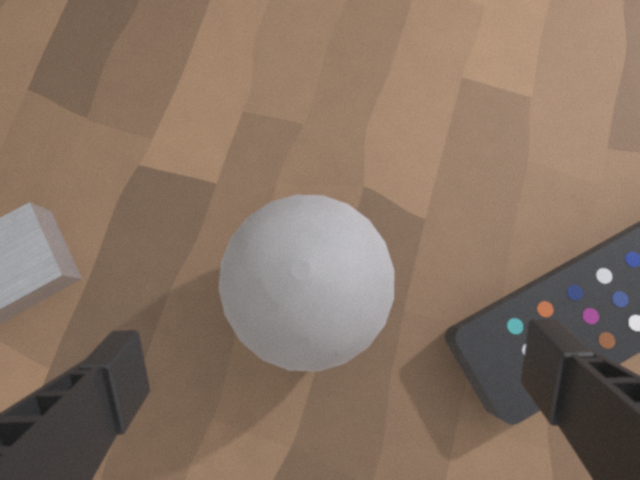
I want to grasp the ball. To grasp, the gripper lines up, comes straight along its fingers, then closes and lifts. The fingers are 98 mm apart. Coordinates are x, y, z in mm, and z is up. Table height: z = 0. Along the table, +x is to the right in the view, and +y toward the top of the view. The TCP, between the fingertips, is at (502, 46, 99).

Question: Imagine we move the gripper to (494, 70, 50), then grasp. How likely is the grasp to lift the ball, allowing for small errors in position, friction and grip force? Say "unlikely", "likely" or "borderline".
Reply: borderline
